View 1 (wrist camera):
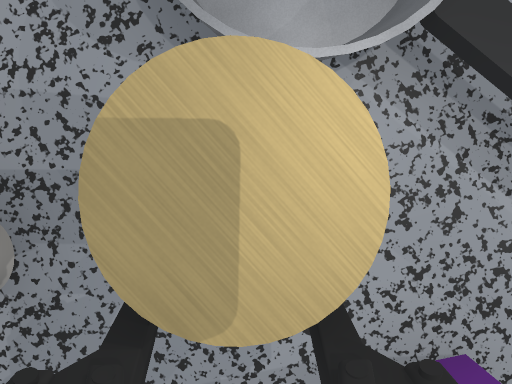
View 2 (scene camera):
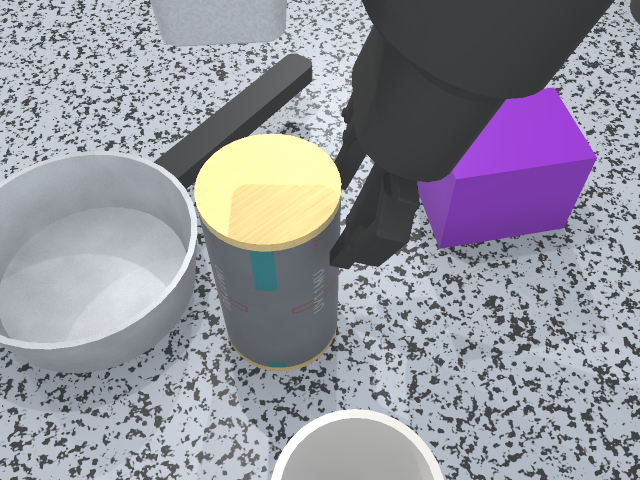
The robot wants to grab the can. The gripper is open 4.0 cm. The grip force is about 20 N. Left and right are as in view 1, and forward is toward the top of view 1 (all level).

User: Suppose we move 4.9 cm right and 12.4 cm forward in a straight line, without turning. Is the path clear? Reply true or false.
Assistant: false
